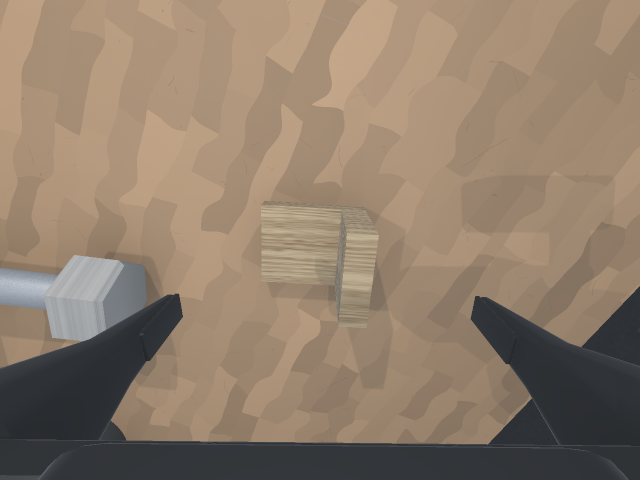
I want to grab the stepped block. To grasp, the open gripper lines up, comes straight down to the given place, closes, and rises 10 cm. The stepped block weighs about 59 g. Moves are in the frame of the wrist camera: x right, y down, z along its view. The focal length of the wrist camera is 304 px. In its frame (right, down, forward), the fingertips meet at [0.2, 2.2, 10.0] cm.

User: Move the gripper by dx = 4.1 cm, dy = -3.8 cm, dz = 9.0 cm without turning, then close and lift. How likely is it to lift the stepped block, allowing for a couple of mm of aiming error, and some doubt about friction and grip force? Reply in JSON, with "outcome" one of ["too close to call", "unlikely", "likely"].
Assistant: {"outcome": "too close to call"}

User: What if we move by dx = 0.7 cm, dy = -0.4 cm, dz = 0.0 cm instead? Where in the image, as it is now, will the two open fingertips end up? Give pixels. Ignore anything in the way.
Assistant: [202, 292] and [493, 294]

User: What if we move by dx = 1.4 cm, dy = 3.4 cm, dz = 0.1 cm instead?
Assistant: [223, 406] and [512, 409]
